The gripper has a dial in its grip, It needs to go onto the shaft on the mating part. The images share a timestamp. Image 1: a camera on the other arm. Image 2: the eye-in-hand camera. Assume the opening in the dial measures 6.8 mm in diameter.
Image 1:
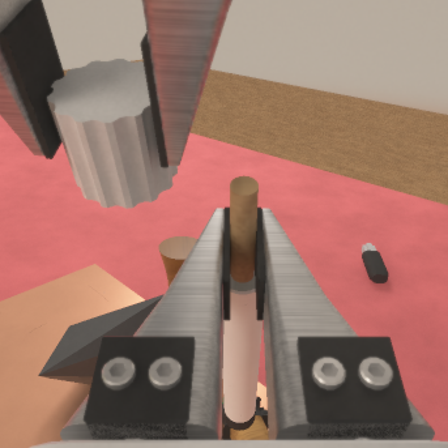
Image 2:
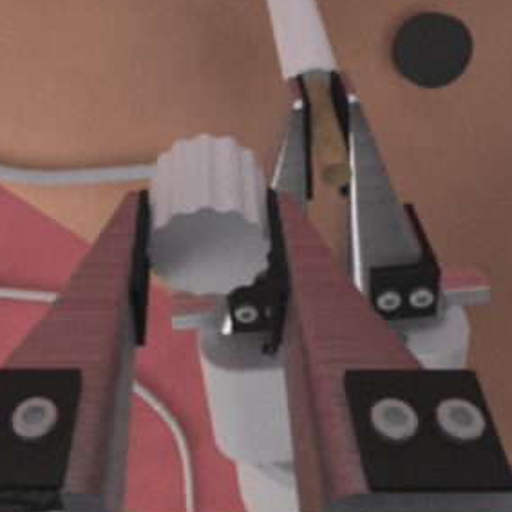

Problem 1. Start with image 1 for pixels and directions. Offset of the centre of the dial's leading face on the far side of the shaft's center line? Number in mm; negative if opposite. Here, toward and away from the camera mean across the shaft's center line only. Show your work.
Image 1: leading end at (127, 173), shaft at (244, 185)
Image 2: leading end at (207, 179), shaft at (337, 175)
Let g be the gap along the axis, d the offset away from image 1's camera, and s the offset to the right in image 1
s ≈ -26.1 mm
In image 1 it looks 2.3 mm out along the axis: 0.74 g + 0.67 d + 0.11 s = 2.3
In image 2 it looks -6.1 mm out along the axis: 0.64 g - 0.76 d + 0.06 s = -6.1
Solving: g = 0.9 mm, d = 6.7 mm
Answer: +6.7
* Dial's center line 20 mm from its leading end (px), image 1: (109, 96)
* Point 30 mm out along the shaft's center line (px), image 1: (246, 61)
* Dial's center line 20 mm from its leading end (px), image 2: (208, 247)
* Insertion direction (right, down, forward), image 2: [0.00, -0.68, 0.74]
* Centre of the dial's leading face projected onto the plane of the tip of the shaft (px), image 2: (207, 177)
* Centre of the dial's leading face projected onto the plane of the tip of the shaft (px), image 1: (128, 176)
